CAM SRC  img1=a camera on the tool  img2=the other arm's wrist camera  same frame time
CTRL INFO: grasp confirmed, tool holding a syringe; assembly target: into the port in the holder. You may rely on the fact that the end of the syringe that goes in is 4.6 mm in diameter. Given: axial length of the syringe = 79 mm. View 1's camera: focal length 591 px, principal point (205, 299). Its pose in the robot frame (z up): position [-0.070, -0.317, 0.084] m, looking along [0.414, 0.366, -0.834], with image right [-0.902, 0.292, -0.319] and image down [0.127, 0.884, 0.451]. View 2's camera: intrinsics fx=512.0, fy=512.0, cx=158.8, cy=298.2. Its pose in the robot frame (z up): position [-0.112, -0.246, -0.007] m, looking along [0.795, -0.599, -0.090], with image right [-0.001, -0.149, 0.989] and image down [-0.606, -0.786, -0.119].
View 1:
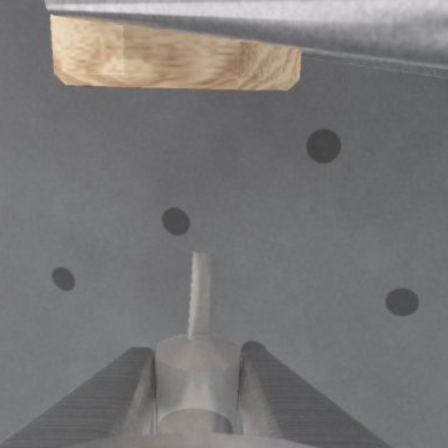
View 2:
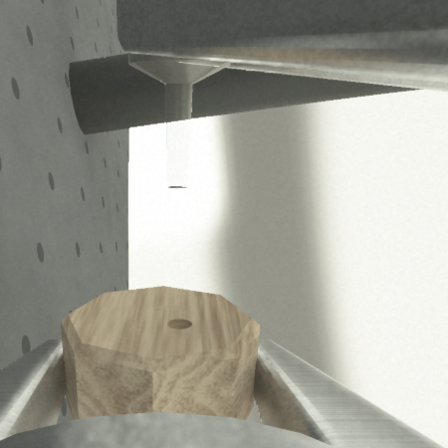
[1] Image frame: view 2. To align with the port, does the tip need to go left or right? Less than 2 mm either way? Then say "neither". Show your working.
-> Tip at (177, 187), port at (179, 323)
Gap along the axis ≈ 27.8 mm
Pushed straight in, it lands at (175, 329)
Its miss has a component of 3.9 px left
Scale that way ≈ 4.99 px/mm
Offset = 3.9 / 4.99 = 0.8 mm
Answer: neither

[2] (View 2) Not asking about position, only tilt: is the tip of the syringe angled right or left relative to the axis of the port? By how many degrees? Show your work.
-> Tip at (177, 187)
10 mm back along its center line: (178, 128)
If it were straight, that would be at (177, 128)
The difference has a component of 0.3 px right
At about 5.82 px/mm, that's 0.3 / 5.82 = 0.1 mm
Its rear end leans asin(0.1 / 10) = 1° that way, so its tip points left
Answer: Left, 1 degree

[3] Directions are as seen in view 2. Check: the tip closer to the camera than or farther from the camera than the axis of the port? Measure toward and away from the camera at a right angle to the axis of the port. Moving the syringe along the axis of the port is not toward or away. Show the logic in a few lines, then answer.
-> View 2: tip at (177, 187), port at (179, 323)
View 1: tip at (203, 251), port at (189, 87)
Let g be the gap along the axis, d the offset away from view 2's camera, and s the offset to the right in view 2
s ≈ -0.8 mm
In view 2 it looks 24.4 mm out along the axis: 0.92 g + 0.4 d = 24.4
In view 1 it looks 2.9 mm across the axis (right is positive): -0.94 d - 0.35 s = 2.9
Solving: g = 27.7 mm, d = -2.8 mm
Answer: Closer

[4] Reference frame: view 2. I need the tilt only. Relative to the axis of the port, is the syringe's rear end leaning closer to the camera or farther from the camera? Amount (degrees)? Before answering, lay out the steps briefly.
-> If it were straight, the syringe would be seen about 81° from end-on
It's seen about 82° from end-on
Its rear end leans 82 - 81 = 1° farther from the camera, so its tip points closer to the camera
Answer: Farther, 1 degree
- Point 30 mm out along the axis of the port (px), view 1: (187, 262)
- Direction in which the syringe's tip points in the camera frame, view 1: [0.04, -0.94, -0.35]
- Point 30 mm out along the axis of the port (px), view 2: (181, 173)
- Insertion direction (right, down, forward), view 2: [0.00, 0.93, 0.36]
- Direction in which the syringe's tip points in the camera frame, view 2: [-0.01, 0.94, 0.34]
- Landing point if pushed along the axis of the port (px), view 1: (207, 88)

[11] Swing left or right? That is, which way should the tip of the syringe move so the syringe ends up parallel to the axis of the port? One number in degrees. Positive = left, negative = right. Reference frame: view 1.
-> 1

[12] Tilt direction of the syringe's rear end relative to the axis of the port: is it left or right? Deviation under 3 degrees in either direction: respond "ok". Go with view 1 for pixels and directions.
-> ok
